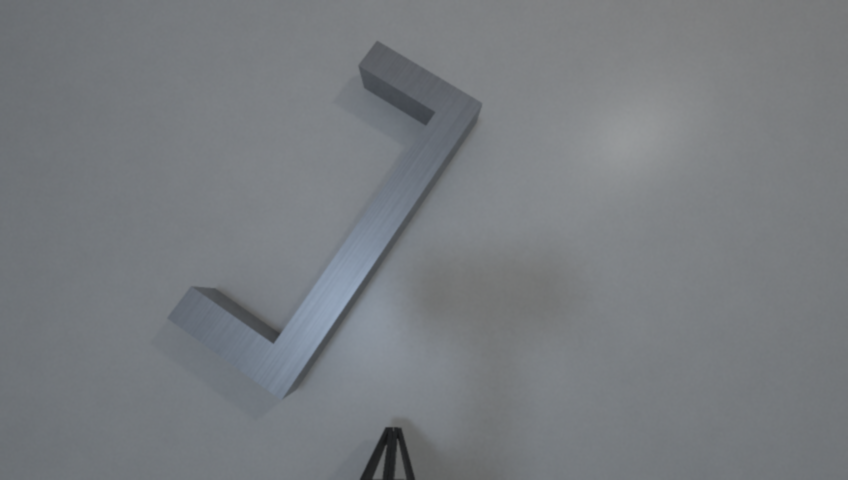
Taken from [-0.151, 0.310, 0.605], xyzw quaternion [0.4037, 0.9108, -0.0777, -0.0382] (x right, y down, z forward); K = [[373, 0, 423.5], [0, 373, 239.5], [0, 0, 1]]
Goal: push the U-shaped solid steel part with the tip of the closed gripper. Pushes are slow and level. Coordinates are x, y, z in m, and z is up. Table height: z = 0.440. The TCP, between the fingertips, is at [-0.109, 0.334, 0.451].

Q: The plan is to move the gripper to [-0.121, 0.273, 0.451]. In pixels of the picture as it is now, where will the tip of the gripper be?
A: [303, 298]

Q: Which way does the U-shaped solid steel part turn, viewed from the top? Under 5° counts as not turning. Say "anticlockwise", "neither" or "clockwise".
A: clockwise

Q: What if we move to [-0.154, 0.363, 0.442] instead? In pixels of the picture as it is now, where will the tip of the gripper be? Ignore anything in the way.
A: [520, 385]

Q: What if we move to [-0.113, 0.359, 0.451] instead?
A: [450, 468]
